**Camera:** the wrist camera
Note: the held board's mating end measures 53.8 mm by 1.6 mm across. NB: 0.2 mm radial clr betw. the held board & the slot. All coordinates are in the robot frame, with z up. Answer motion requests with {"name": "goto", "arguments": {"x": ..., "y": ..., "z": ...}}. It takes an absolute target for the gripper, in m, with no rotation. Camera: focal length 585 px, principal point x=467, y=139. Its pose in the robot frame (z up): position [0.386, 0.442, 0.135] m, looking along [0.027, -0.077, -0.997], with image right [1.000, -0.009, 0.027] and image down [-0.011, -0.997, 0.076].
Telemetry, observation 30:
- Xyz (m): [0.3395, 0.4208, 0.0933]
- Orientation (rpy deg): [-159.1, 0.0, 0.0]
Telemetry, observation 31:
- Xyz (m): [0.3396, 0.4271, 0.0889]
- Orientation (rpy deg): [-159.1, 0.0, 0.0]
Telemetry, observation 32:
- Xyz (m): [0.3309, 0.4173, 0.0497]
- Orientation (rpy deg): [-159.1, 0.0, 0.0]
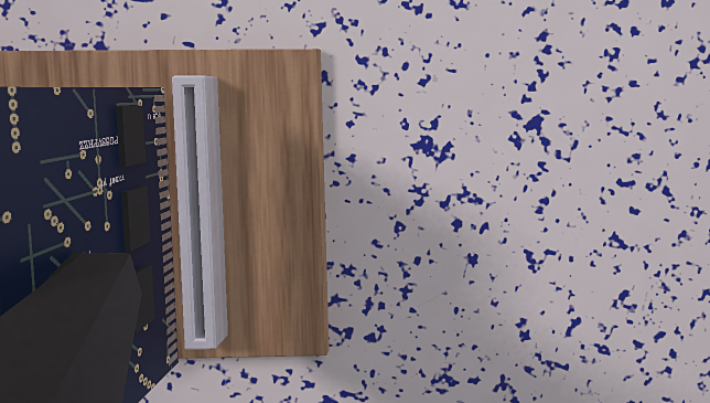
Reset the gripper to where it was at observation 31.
{"name": "goto", "arguments": {"x": 0.3396, "y": 0.4271, "z": 0.0889}}

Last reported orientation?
[-159.1, 0.0, 0.0]
